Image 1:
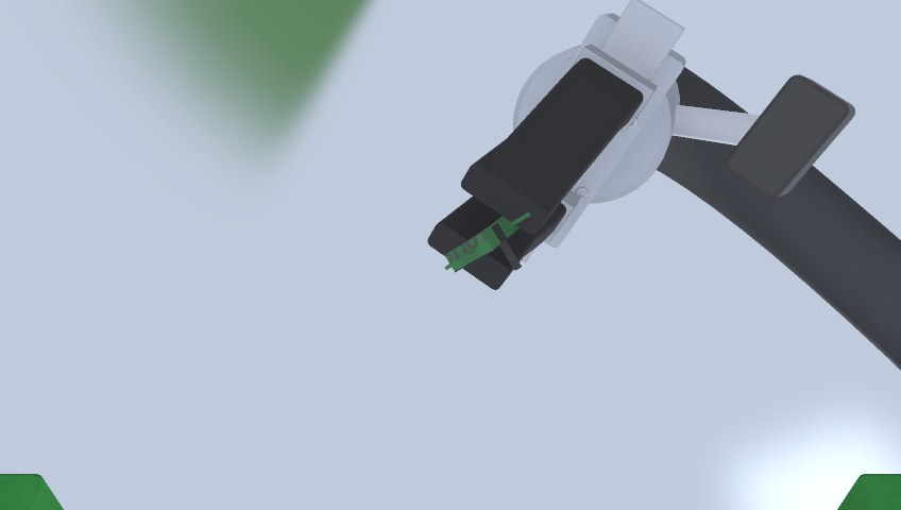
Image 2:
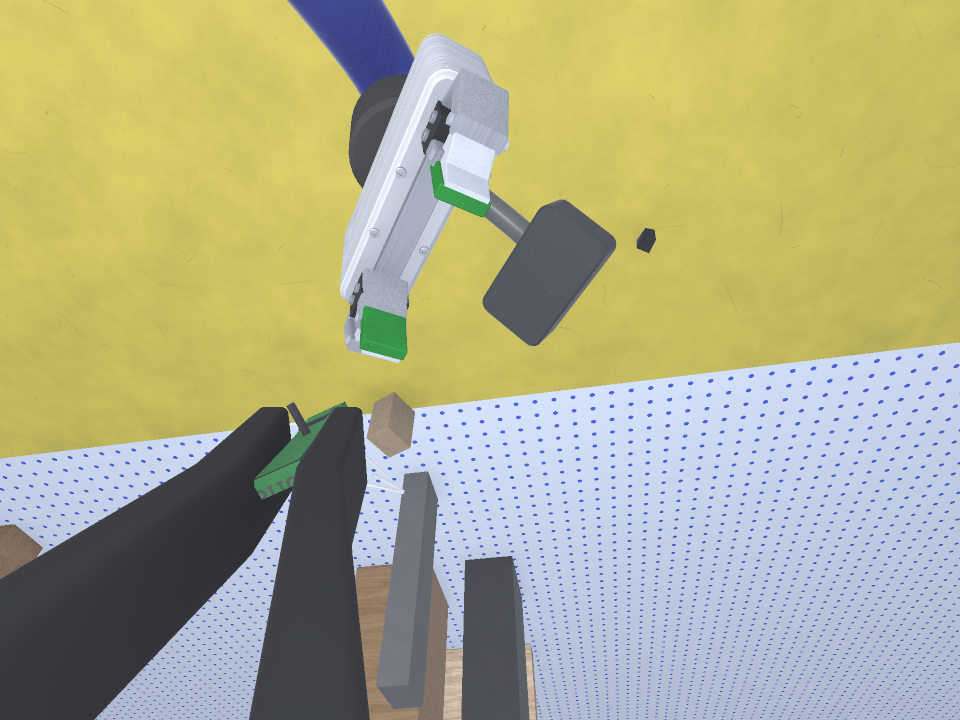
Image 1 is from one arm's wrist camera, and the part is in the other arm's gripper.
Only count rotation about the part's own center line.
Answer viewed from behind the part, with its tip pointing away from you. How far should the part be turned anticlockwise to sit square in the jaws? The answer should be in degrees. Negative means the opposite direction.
-25
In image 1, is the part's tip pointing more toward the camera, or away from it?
toward
